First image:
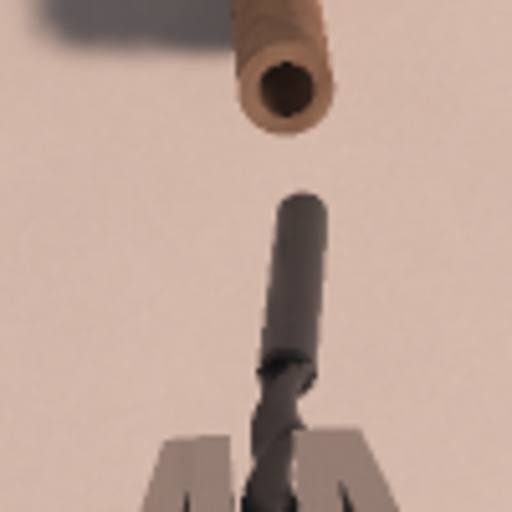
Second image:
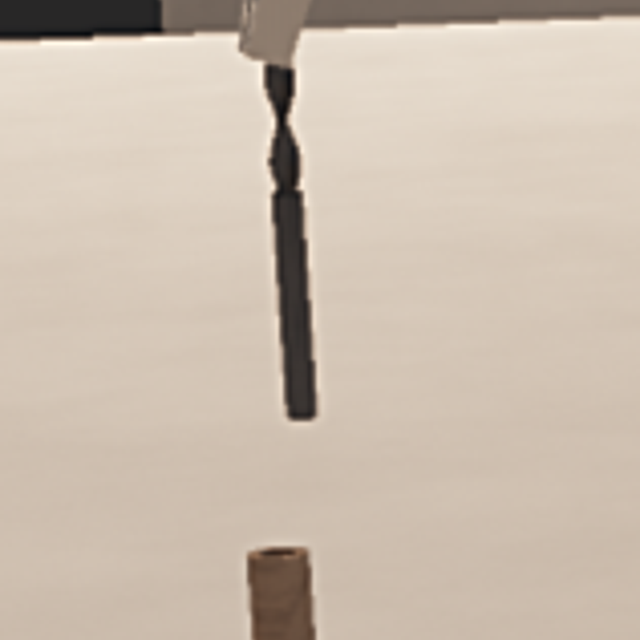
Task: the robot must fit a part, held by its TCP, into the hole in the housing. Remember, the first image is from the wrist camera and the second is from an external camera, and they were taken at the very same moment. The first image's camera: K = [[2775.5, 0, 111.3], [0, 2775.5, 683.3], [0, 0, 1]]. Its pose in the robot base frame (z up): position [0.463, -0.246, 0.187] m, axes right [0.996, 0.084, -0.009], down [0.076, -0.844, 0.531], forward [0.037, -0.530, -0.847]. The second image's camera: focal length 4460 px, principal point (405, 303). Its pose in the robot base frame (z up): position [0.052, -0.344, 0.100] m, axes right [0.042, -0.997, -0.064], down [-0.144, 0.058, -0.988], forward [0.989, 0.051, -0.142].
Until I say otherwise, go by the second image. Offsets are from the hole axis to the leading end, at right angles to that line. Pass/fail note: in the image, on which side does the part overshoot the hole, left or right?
Right

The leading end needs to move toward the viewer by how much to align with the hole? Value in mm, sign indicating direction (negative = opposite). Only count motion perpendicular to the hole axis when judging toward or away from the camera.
0.5

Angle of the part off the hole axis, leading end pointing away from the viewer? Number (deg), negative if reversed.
5.1

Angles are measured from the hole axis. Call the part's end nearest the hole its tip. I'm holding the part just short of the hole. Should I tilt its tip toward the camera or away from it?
Toward the camera.
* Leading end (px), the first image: (302, 214)
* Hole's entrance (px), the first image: (286, 89)
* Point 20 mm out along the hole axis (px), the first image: (301, 209)
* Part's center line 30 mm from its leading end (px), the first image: (280, 437)
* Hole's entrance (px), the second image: (277, 552)
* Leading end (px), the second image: (302, 418)
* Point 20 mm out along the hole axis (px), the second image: (263, 350)
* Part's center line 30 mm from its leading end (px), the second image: (281, 115)
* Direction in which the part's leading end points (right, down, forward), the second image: [0.06, 0.97, 0.23]
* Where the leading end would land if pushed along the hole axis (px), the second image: (311, 549)
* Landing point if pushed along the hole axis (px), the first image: (292, 137)

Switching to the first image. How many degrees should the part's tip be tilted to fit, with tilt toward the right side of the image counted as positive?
-5.0°

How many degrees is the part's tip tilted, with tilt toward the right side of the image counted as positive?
5.0°
